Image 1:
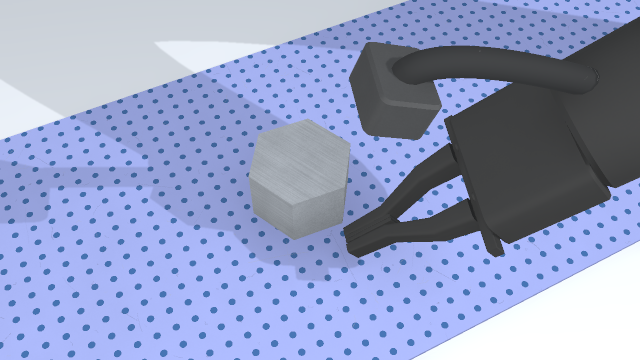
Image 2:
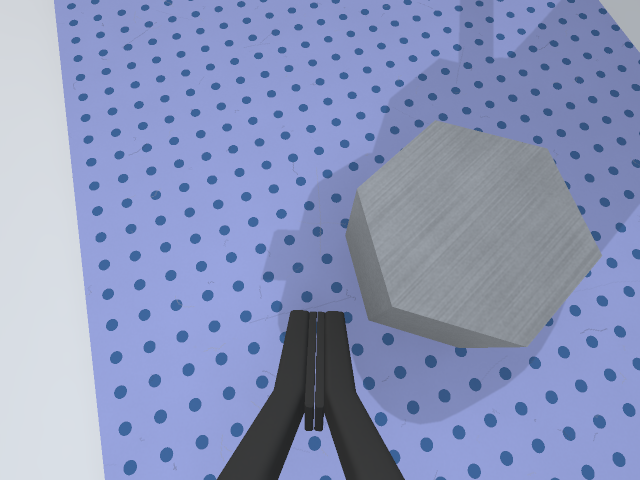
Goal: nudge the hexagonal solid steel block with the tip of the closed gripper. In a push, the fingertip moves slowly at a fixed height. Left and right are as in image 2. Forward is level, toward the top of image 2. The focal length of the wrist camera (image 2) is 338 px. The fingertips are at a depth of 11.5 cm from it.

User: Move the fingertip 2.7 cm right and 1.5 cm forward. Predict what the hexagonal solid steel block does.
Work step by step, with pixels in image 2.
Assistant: The push goes from (316, 323) to (393, 279).
In image 2, it goes mostly right.
The center of mass is at (448, 243). Projected to the push's height, it's at (434, 254).
The push's line passes through the center of mass.
Pushing right, through the center of mass, slides it with almost no turn.
Answer: It slides along with almost no turn.
